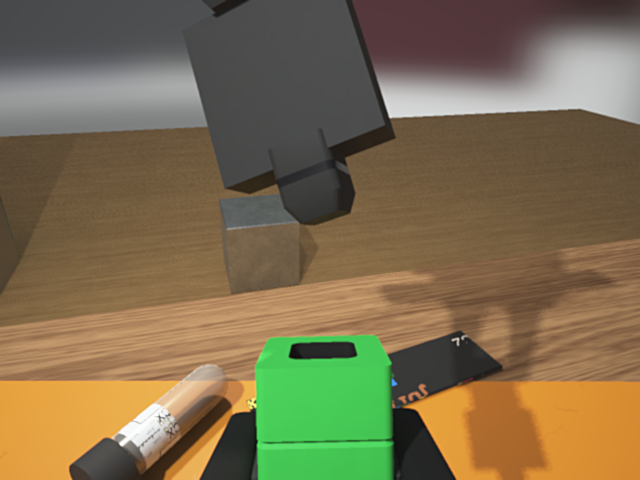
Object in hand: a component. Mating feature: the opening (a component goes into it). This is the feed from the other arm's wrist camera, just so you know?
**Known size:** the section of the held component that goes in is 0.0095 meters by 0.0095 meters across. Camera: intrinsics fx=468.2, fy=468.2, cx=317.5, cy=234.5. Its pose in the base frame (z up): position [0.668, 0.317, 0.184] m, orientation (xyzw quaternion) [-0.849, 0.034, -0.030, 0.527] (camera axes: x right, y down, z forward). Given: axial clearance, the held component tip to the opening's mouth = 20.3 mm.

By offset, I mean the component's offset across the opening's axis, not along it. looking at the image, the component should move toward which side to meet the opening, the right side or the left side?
the left side
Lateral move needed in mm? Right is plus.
-1.0 mm
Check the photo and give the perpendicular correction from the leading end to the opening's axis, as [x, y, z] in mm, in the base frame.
[-0.9, 1.2, -0.6]
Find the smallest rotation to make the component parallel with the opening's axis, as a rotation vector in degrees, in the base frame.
[9, 13, -6]
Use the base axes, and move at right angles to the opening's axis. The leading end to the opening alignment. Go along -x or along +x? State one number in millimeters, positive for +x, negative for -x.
-0.9
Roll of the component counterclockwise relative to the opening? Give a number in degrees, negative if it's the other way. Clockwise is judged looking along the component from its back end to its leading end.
-19
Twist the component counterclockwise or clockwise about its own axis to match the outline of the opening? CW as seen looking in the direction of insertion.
counterclockwise
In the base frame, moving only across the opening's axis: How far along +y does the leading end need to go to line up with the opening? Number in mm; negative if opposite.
+1.2
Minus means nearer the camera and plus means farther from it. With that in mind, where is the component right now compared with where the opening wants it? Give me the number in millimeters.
-1.3 mm
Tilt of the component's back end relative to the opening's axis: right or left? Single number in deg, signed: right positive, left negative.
-15
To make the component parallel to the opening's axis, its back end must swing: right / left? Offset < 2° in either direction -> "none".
right
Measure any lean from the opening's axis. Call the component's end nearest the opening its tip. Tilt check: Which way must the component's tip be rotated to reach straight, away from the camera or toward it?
The tip must be rotated 8° away from the camera.
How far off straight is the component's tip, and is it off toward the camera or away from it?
8°, toward the camera
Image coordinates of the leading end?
(326, 218)
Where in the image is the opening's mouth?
(322, 349)
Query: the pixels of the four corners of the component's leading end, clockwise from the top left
(298, 224), (339, 209), (352, 213), (314, 225)
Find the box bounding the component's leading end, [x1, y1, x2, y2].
[298, 209, 352, 225]
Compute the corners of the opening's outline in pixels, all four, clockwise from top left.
(291, 342), (353, 341), (358, 358), (287, 359)
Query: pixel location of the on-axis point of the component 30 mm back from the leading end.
(273, 39)
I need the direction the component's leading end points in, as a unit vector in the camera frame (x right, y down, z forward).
[0.28, 0.95, -0.12]
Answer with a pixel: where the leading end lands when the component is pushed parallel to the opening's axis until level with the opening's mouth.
(329, 351)
